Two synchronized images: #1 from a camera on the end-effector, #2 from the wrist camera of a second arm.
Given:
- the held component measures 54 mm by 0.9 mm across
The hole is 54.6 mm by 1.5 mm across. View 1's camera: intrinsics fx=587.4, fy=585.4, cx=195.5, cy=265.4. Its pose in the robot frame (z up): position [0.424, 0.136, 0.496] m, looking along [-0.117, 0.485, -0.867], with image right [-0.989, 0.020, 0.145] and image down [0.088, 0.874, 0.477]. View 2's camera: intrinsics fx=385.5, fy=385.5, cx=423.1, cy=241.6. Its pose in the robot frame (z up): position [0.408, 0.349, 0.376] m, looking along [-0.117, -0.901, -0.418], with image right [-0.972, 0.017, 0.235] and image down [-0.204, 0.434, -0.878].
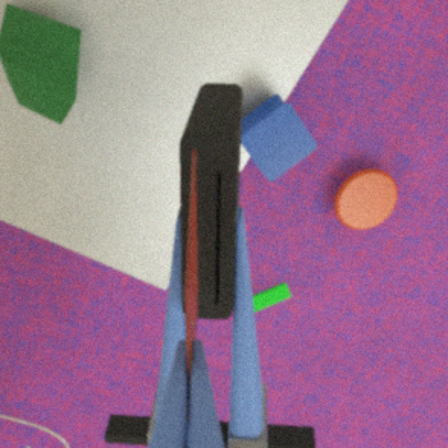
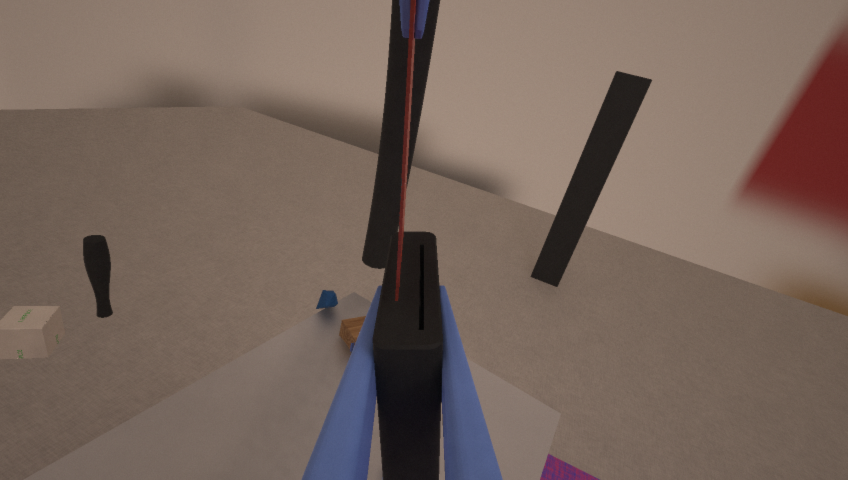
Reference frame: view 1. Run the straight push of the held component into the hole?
No. Swing the held component's tail end 4° left, pivoting on its leading end. Move the held component 9.2 mm right and 8.3 mm away from the camera. Then push it straight in.
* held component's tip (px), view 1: [195, 222]
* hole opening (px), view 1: [217, 243]
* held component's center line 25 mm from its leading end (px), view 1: [194, 257]
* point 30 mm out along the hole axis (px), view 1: [212, 286]
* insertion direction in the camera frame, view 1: [0.09, -0.49, 0.87]
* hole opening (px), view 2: [421, 279]
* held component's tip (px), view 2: [400, 258]
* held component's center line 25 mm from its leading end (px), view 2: [403, 194]
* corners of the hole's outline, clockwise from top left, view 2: [420, 245], [423, 245], [423, 327], [418, 327]
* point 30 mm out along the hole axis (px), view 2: [421, 198]
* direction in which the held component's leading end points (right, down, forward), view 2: [-0.08, 0.89, 0.45]
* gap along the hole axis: 3.2 mm
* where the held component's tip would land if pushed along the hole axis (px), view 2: [400, 265]
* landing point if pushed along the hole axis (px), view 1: [196, 218]
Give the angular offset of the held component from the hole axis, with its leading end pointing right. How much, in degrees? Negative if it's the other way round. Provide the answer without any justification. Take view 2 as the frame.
-4
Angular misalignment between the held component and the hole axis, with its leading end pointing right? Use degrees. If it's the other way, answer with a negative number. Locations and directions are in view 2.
-4
